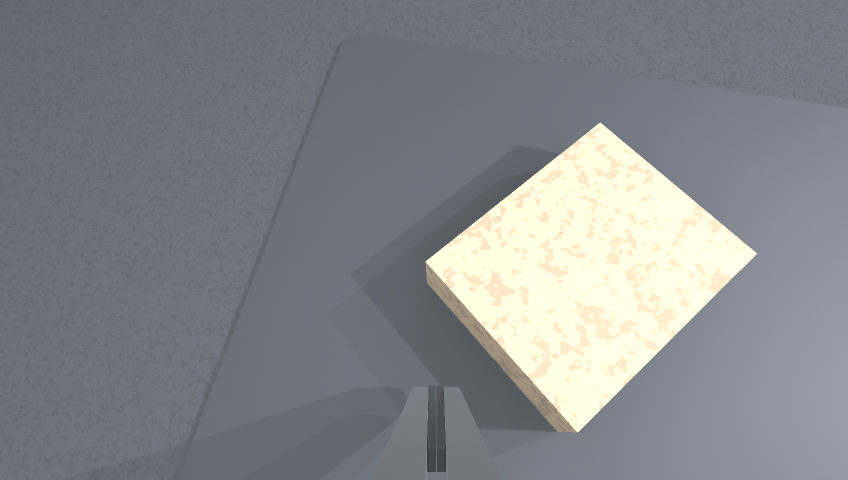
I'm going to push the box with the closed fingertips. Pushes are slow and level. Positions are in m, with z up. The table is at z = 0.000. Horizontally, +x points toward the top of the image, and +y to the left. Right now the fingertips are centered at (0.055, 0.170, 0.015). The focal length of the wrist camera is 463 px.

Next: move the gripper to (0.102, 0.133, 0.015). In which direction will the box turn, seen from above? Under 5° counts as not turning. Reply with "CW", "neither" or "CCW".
CW

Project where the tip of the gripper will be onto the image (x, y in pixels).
(532, 263)

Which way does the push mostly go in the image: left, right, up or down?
up

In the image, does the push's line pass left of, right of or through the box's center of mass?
Left of it

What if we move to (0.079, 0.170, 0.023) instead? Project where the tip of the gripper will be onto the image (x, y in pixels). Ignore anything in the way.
(435, 319)

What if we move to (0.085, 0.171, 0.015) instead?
(431, 309)

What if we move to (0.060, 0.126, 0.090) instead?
(662, 341)
